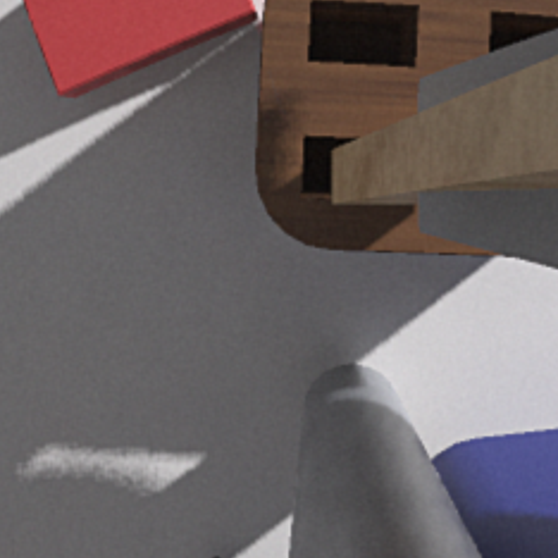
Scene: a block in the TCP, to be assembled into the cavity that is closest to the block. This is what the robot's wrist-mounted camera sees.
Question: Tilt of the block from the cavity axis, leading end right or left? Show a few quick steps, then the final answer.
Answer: Leading end at x=379, y=177
50 mm back along its center line: x=499, y=150
If it were straight, that would be at x=420, y=201
The difference has a component of 80.6 px right
At about 9.58 px/mm, that's 80.6 / 9.58 = 8.4 mm
Its tail end leans asin(8.4 / 50) = 10° that way, so its leading end points left
Final answer: left

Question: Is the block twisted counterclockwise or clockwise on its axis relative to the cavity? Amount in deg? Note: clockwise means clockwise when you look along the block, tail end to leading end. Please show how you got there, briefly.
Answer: Across its leading end, its midline runs from x=379, y=199 to x=379, y=155
Matched to the cavity, that would run from x=379, y=199 to x=380, y=155
So it's rolled about 2° counterclockwise
Final answer: 2 degrees counterclockwise

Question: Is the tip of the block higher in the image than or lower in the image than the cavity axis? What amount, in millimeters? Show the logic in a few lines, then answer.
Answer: Leading end at x=379, y=177, cavity at x=356, y=169
Gap along the axis ≈ 1.7 mm
Pushed straight in, it lands at x=379, y=177
Its miss has a component of 7.9 px toward the bottom of the picture
Scale that way ≈ 6.39 px/mm
Offset = 7.9 / 6.39 = 1.2 mm
Final answer: 1.2 mm lower

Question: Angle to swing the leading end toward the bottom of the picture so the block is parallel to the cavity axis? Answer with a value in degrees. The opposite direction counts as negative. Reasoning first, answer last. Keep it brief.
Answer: Leading end at x=379, y=177
50 mm back along its center line: x=499, y=150
If it were straight, that would be at x=420, y=201
The difference has a component of 50.0 px toward the top of the picture
At about 9.7 px/mm, that's 50.0 / 9.7 = 5.2 mm
Its tail end leans asin(5.2 / 50) = 6° that way, so its leading end points toward the bottom of the picture
Final answer: -6
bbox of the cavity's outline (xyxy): [300, 135, 412, 203]
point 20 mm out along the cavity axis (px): x=365, y=175
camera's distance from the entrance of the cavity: 14.7 cm
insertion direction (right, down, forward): [-0.11, -0.11, 0.99]
